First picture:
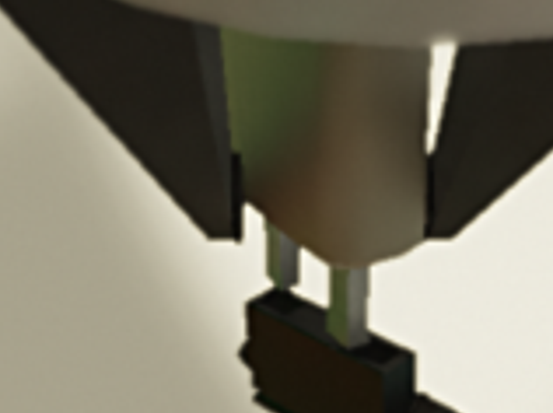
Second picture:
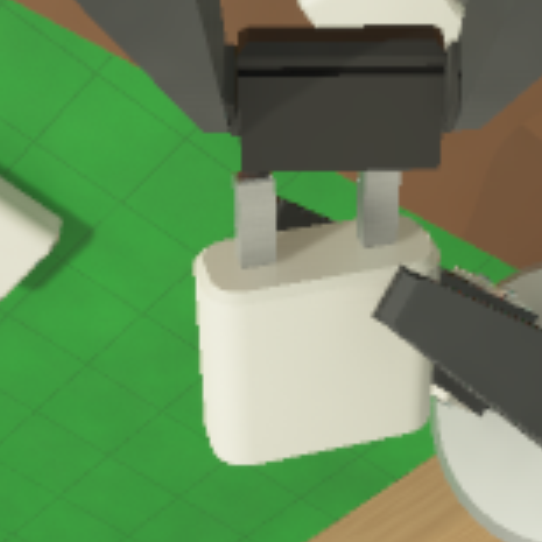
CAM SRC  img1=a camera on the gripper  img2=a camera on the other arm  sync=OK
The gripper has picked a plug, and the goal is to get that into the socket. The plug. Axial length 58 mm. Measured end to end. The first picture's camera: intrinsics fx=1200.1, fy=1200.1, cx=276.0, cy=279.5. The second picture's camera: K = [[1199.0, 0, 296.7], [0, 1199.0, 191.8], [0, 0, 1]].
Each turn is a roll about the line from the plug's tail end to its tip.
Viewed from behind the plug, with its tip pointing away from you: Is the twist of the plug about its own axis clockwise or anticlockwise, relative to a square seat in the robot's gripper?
anticlockwise

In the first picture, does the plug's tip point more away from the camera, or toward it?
away

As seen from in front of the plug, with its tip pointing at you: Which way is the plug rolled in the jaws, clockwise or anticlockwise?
clockwise
